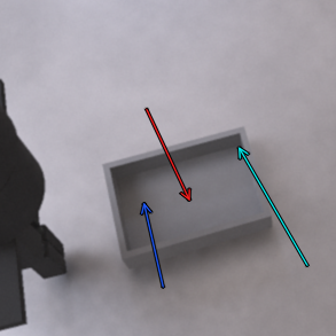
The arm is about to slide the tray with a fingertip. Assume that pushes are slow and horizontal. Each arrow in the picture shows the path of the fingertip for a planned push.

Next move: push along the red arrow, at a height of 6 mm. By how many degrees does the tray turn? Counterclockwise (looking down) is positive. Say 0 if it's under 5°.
0
